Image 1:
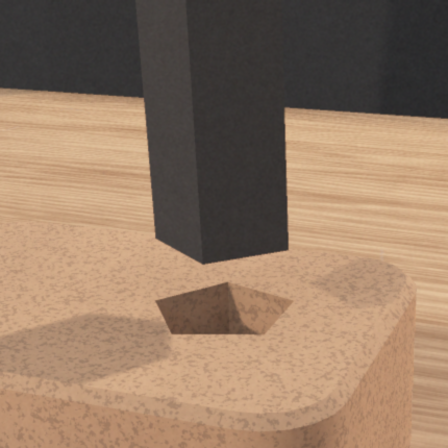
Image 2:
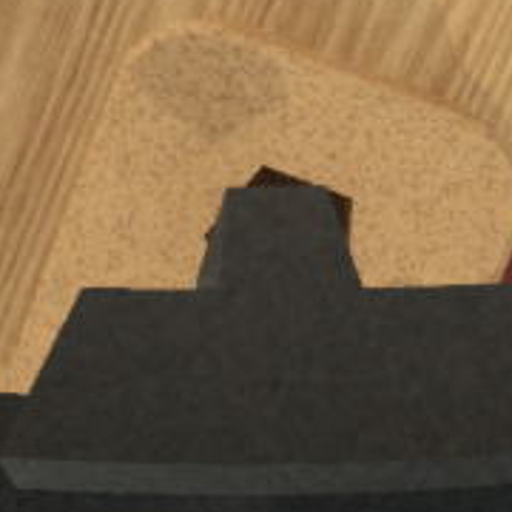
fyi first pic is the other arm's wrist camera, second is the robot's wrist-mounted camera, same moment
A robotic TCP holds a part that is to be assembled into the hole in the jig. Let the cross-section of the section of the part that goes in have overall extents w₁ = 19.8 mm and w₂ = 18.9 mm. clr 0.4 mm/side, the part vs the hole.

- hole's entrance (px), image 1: [222, 309]
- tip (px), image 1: [228, 235]
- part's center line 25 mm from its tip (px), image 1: [218, 62]
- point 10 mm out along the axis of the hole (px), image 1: [220, 244]
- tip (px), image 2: [276, 251]
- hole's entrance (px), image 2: [284, 241]
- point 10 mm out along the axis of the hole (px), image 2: [282, 257]
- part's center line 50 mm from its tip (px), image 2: [292, 389]
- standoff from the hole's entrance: 11 mm
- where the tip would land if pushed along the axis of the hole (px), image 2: [279, 233]
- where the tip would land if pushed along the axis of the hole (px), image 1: [230, 307]
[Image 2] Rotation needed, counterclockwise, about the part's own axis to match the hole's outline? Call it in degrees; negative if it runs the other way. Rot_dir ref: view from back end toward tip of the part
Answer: -21
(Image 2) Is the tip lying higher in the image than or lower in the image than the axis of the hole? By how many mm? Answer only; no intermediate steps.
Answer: higher, 1 mm
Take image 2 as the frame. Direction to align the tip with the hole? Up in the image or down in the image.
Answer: down
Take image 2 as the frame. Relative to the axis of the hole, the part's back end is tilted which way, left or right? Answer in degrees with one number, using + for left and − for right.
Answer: -3
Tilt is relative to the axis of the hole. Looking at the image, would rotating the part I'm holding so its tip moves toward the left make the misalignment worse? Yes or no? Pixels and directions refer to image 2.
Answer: Yes
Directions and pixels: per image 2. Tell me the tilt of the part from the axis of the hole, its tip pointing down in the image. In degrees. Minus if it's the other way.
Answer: -1
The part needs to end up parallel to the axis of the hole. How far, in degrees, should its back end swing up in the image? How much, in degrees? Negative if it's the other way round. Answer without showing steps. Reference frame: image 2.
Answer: 1
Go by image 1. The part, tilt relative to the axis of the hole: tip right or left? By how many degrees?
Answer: right, 1°
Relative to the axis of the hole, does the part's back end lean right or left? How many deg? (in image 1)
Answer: left, 1°
